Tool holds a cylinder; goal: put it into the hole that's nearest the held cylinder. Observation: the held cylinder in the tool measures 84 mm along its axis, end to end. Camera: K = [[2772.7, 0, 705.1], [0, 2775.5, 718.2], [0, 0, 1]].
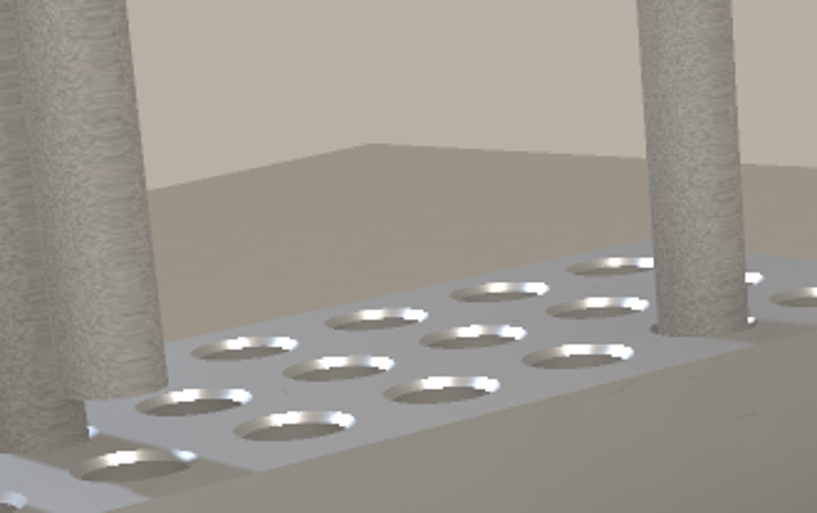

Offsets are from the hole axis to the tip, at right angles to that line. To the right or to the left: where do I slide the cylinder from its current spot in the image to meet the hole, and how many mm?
To the right, 0.9 mm
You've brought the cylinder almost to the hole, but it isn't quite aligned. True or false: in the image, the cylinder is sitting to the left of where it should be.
True
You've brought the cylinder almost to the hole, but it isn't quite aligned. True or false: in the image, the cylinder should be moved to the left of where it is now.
False
